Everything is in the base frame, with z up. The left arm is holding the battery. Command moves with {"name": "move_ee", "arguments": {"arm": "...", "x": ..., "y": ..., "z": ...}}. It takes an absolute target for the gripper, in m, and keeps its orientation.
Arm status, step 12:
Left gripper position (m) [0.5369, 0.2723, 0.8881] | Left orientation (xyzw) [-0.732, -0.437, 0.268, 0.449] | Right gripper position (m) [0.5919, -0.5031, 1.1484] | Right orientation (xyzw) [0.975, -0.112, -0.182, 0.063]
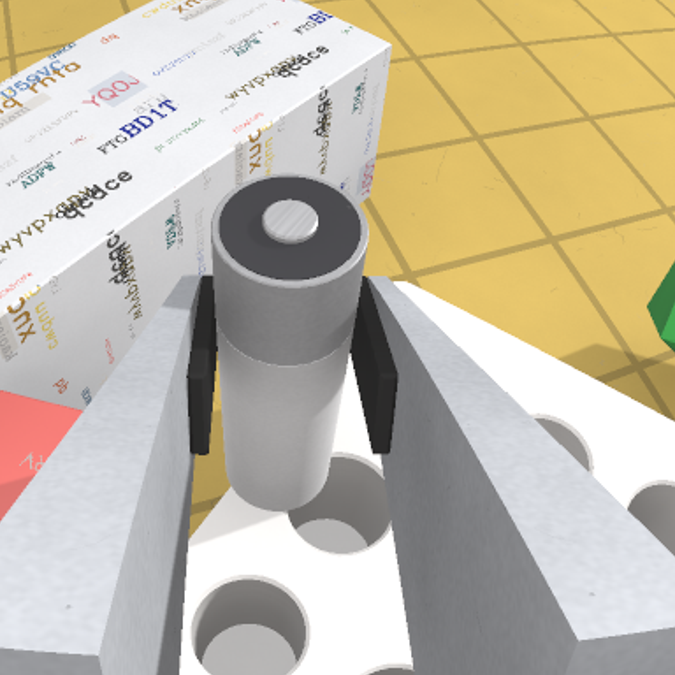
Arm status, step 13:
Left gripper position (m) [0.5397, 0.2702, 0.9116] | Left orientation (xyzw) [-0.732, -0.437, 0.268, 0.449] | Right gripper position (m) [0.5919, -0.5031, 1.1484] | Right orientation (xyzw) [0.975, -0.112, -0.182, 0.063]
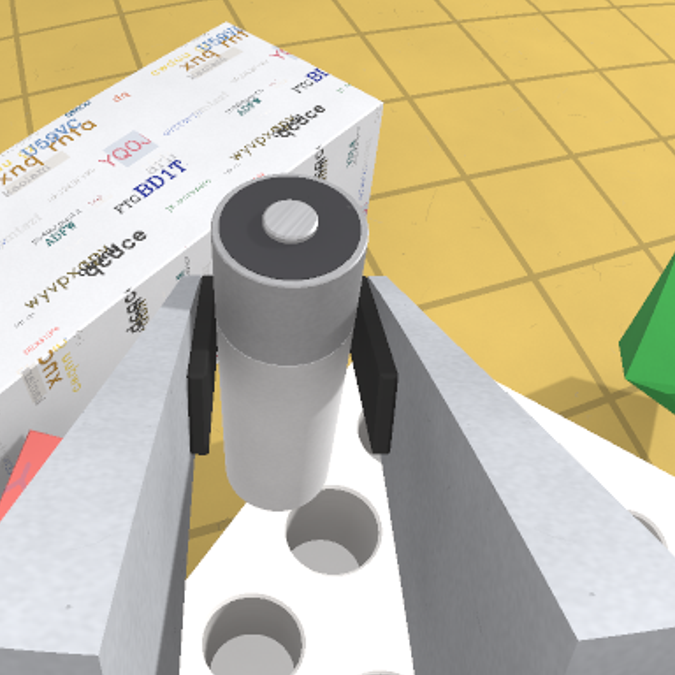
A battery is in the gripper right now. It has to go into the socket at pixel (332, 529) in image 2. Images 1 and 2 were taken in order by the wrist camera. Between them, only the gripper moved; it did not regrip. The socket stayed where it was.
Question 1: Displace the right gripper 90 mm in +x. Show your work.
Now at [0.5919, -0.5031, 1.1484]
Move by [0.0900, 0.0000, 0.0000]
x: 0.5919 + 0.0900 = 0.6819
y: -0.5031 + 0.0000 = -0.5031
z: 1.1484 + 0.0000 = 1.1484
=> {"name": "move_ee", "arguments": {"arm": "right", "x": 0.6819, "y": -0.5031, "z": 1.1484}}

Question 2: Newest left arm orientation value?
[-0.732, -0.437, 0.268, 0.449]

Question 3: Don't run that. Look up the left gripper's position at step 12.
[0.5369, 0.2723, 0.8881]

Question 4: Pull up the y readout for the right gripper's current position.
-0.5031 m
